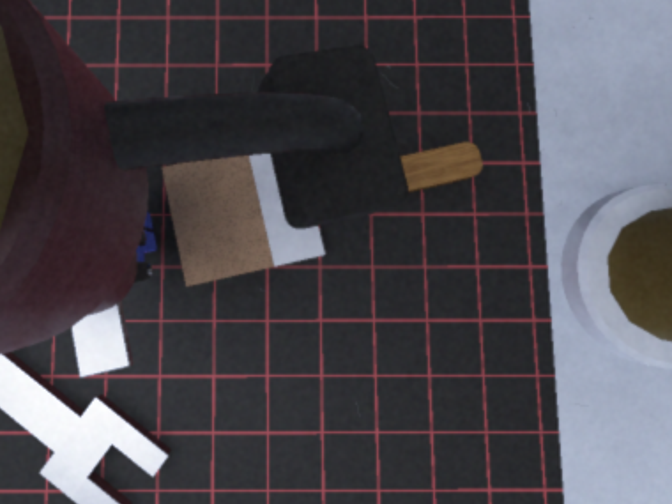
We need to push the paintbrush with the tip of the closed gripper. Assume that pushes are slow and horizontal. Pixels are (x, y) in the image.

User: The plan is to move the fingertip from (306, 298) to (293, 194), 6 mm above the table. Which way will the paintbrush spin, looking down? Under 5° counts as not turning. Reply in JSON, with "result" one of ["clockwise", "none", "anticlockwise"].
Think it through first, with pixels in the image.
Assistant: In the image, it goes mostly up.
The center of mass is at (292, 200).
The push's line passes through the center of mass.
Pushing up, through the center of mass, slides it with almost no turn.
Answer: {"result": "none"}
